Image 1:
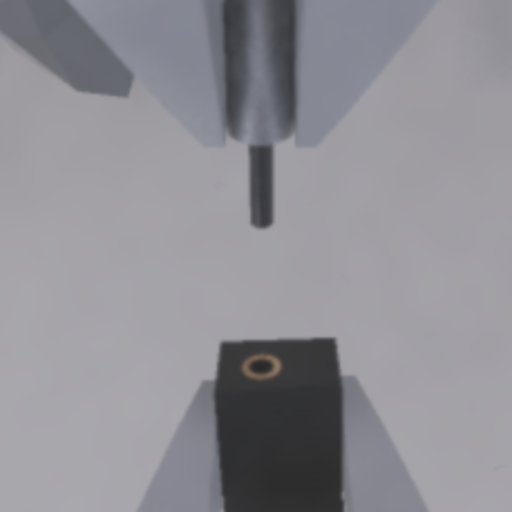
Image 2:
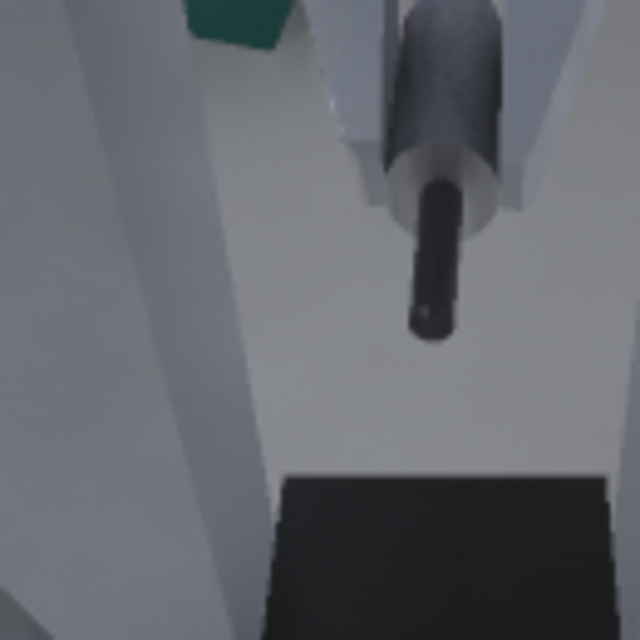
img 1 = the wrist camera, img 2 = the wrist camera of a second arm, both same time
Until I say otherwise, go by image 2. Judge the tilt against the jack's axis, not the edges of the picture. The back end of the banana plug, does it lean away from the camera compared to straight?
No

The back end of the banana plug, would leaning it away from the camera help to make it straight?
Yes

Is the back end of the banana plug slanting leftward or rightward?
It slants rightward.

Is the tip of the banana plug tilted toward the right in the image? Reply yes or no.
no

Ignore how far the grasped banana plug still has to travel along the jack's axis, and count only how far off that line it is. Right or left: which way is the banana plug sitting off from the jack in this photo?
right

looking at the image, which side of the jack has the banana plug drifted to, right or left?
right
